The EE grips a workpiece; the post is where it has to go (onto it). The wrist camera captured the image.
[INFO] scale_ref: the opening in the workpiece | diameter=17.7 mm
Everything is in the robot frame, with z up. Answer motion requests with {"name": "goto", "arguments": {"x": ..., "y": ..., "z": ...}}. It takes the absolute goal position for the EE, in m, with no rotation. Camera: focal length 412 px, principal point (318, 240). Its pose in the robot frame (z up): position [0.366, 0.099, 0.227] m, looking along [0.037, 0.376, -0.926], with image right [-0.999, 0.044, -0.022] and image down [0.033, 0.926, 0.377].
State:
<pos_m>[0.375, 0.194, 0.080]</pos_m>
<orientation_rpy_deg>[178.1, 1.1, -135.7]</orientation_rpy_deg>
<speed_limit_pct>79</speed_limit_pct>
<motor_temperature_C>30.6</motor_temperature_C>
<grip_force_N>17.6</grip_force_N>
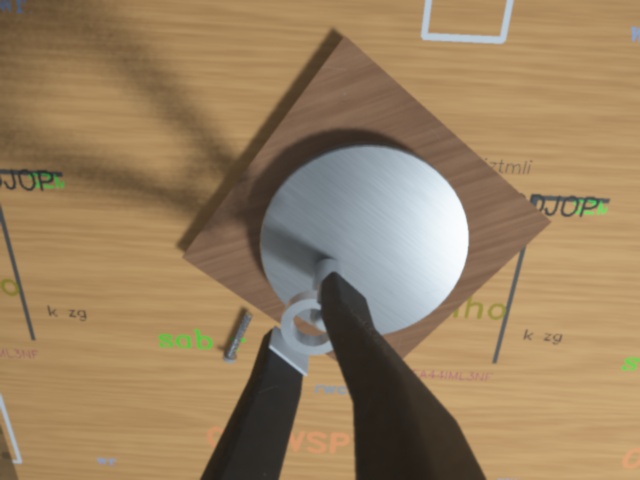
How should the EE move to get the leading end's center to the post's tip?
{"name": "goto", "arguments": {"x": 0.369, "y": 0.200, "z": 0.073}}
